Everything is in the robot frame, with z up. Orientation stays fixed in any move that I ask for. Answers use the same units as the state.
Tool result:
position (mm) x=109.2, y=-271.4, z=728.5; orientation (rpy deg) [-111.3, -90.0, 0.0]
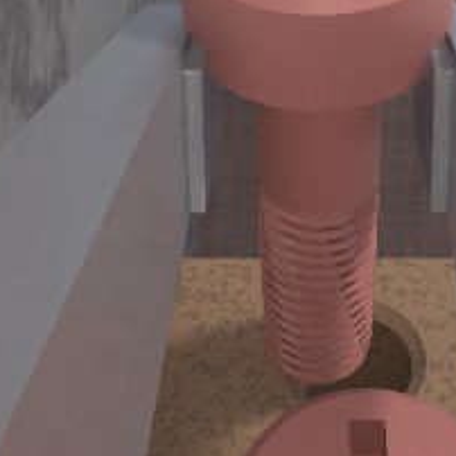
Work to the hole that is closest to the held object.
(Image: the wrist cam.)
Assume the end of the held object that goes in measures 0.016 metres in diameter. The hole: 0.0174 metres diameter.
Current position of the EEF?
x=109.2, y=-271.4, z=728.5

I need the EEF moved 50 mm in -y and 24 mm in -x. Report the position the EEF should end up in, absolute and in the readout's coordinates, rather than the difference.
x=85.2, y=-321.4, z=728.5
